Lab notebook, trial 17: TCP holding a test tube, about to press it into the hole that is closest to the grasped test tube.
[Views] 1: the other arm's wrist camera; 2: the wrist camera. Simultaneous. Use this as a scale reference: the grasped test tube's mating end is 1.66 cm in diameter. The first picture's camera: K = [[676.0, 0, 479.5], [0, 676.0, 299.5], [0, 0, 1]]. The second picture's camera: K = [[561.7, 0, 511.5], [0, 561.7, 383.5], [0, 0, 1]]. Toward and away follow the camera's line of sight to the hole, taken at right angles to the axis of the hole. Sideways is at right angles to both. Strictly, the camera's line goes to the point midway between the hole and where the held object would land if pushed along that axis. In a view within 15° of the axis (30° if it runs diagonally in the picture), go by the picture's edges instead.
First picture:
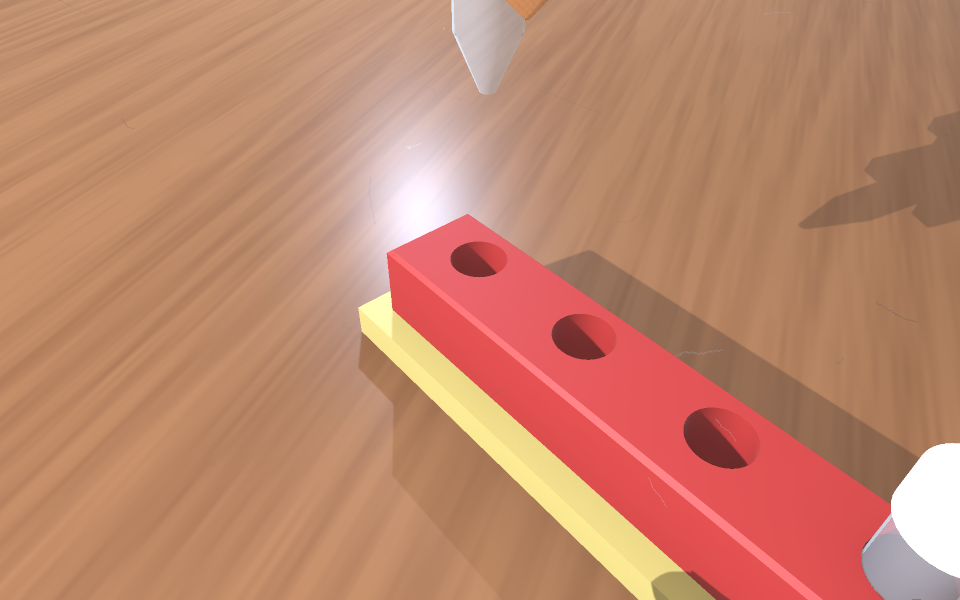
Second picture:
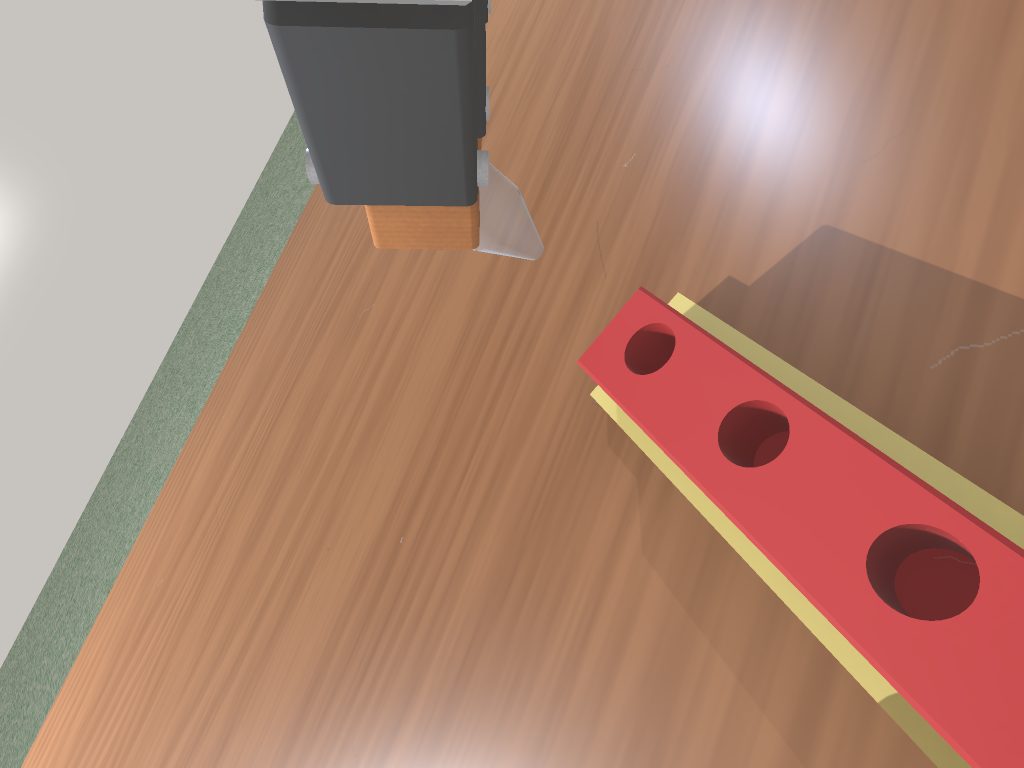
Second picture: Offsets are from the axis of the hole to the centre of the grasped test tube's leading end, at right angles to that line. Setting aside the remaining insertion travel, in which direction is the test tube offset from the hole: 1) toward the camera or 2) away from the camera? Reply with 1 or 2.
1
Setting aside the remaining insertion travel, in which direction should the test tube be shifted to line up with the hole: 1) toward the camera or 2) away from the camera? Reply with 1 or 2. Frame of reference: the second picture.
2
